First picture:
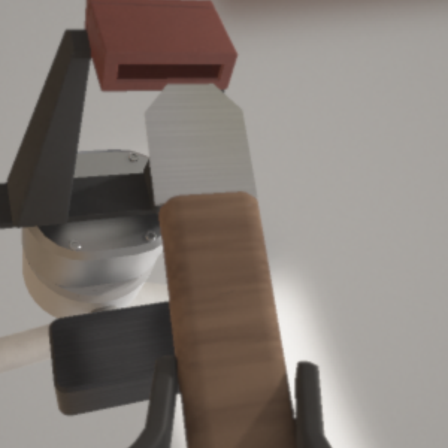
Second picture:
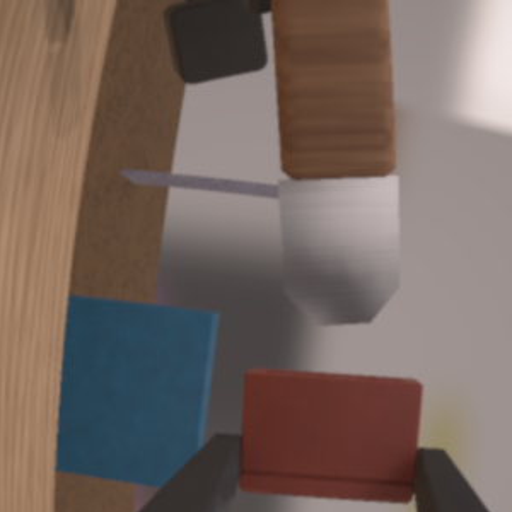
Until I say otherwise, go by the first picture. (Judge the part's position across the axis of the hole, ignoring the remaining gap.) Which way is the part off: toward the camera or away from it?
Toward the camera, 4 mm.
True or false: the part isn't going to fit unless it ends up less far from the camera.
False
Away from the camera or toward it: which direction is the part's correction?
Away from the camera.
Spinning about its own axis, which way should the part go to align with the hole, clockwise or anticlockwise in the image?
It should go clockwise.
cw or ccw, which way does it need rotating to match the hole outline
cw
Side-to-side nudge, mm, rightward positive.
-4 mm
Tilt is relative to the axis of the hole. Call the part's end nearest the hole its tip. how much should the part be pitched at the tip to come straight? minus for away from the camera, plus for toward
-13°
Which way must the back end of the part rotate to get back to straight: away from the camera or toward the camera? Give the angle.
Toward the camera, 13°
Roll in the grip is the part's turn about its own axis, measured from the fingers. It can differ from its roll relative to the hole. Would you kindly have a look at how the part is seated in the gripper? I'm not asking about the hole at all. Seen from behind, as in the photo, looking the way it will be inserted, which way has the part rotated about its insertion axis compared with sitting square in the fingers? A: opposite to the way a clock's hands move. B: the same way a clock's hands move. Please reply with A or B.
B
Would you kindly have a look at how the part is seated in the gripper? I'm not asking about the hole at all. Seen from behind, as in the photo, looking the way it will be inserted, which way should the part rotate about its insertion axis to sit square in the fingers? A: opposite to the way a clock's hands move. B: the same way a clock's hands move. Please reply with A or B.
A
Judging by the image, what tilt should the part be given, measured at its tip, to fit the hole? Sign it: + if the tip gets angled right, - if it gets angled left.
-12°
